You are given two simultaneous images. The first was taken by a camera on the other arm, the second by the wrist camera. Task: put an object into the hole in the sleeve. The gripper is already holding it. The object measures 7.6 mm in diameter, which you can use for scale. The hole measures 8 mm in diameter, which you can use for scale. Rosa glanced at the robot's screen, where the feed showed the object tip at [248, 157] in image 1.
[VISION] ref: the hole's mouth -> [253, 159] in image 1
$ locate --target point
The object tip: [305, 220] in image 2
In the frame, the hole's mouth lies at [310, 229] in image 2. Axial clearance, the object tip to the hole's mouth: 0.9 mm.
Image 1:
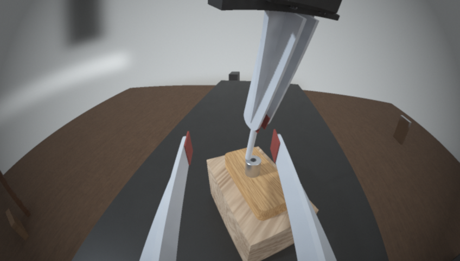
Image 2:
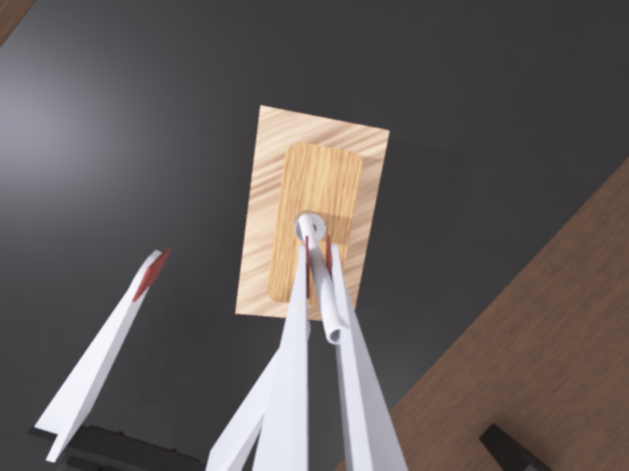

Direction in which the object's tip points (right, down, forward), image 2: [-0.13, -0.40, 0.91]
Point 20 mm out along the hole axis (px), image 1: [254, 147]
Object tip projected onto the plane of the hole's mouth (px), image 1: [247, 158]

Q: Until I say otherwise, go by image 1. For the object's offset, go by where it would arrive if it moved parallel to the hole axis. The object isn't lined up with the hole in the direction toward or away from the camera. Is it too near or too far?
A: Too far
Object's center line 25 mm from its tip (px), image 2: [309, 235]

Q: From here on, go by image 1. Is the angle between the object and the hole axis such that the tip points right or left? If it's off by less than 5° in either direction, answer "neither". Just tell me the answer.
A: Left

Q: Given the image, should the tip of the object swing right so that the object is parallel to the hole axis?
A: Yes
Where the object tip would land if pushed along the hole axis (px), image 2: [304, 219]
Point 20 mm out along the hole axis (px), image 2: [314, 235]

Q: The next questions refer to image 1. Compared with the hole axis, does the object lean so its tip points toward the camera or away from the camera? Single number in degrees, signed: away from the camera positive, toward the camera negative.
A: 9

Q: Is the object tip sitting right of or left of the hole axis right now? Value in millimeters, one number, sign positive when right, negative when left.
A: -7.0

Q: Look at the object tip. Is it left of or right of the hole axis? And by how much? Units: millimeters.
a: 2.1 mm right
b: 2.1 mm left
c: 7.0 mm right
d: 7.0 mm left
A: d

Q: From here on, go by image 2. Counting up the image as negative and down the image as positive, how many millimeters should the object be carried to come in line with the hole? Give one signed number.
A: +6.5 mm

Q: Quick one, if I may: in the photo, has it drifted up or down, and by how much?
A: Up, 6.5 mm
